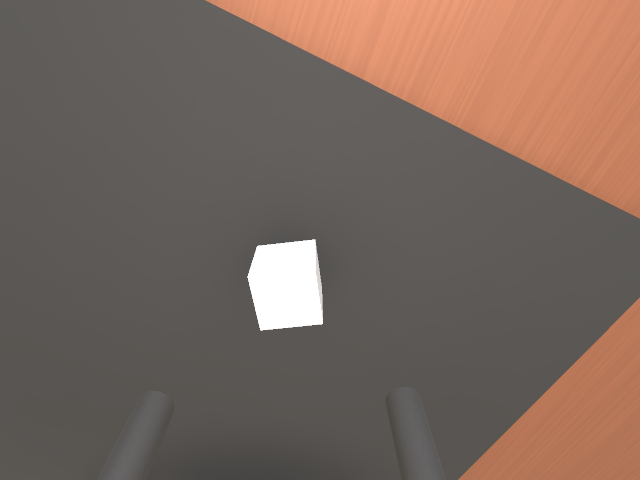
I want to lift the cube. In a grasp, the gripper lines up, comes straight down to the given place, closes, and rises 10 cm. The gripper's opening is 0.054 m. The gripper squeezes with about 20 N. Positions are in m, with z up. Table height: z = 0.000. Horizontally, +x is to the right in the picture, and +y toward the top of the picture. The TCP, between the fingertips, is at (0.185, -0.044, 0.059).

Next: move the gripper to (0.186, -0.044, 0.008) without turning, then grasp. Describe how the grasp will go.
It's held firmly, and lifts cleanly.

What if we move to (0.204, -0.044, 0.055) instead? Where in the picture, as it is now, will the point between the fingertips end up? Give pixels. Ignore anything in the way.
(353, 386)

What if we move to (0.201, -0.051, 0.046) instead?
(338, 382)
